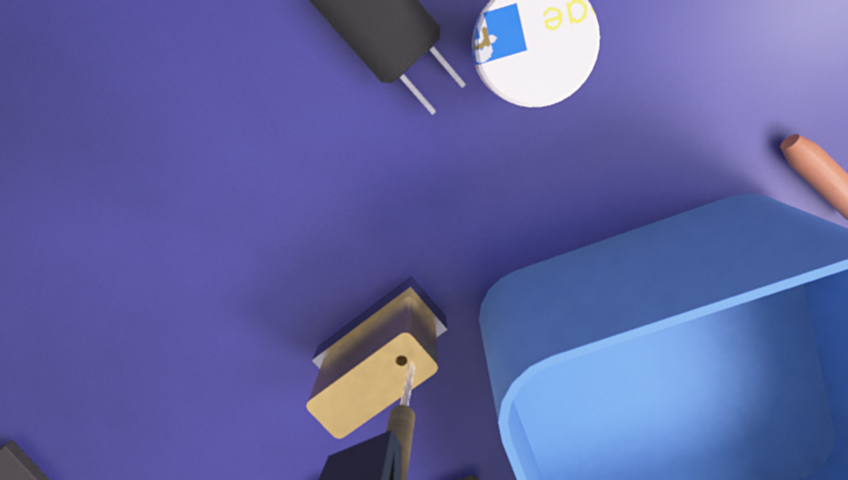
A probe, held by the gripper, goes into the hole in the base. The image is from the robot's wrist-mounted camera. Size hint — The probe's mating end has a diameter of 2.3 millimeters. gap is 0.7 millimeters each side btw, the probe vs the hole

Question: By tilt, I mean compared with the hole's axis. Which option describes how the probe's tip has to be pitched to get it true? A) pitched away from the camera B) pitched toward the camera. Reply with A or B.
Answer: B
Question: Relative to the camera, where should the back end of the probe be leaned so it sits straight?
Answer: Away from the camera
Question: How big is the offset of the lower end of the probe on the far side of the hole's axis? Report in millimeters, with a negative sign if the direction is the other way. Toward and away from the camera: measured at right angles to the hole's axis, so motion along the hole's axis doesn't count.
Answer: -0.6
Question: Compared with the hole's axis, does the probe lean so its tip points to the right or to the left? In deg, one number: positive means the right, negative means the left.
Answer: 3
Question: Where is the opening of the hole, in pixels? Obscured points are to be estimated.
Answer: (401, 361)
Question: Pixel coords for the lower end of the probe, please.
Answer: (411, 361)
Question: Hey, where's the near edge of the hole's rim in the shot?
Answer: (401, 355)
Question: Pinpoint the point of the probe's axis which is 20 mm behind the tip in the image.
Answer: (406, 390)
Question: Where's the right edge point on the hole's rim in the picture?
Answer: (407, 361)
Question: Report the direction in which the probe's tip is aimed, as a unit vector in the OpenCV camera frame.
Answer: [0.05, -0.20, 0.98]
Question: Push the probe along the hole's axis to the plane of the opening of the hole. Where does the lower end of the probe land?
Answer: (412, 360)
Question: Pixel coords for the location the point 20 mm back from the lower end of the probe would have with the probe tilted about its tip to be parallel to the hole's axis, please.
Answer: (409, 396)
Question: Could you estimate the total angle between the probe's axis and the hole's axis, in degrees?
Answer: 6
